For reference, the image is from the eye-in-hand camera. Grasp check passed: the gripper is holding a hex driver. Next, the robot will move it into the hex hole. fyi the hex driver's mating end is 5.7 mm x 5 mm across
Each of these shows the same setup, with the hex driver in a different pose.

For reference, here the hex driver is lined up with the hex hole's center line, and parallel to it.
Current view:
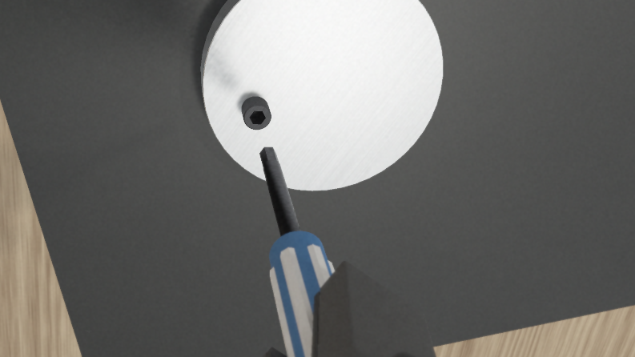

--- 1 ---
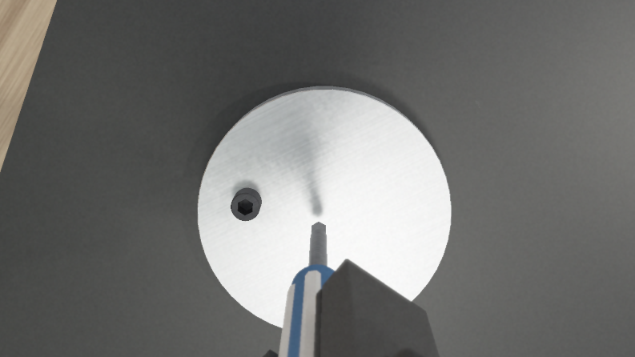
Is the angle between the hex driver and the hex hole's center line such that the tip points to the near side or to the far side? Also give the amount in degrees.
0°
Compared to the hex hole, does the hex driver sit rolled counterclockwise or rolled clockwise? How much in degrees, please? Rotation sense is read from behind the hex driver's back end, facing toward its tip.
5° counterclockwise
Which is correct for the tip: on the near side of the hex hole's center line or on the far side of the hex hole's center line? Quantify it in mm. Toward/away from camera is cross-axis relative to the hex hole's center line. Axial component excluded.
2 mm to the far side
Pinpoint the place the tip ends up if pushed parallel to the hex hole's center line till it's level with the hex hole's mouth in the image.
(318, 226)
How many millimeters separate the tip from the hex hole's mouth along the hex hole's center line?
2 mm
